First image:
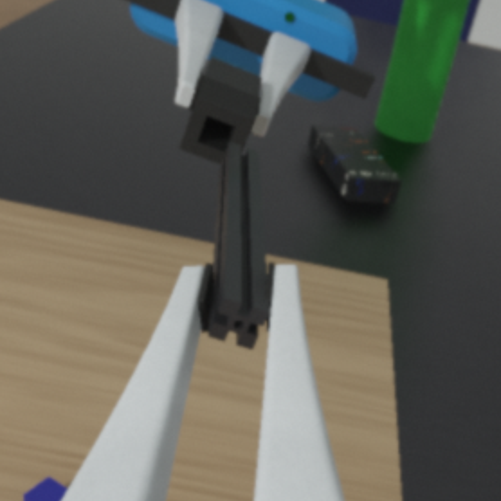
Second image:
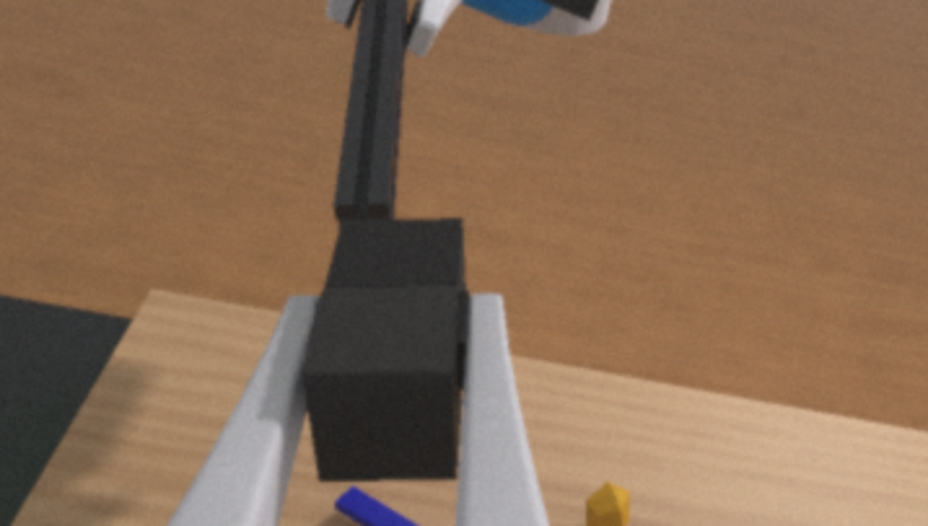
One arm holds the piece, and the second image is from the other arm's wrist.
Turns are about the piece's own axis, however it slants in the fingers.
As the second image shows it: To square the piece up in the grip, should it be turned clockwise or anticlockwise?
clockwise
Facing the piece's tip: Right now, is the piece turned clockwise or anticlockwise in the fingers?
anticlockwise
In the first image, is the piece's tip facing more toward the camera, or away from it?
away
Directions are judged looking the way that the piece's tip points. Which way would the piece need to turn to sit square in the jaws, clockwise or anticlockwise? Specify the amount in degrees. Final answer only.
anticlockwise, 25°
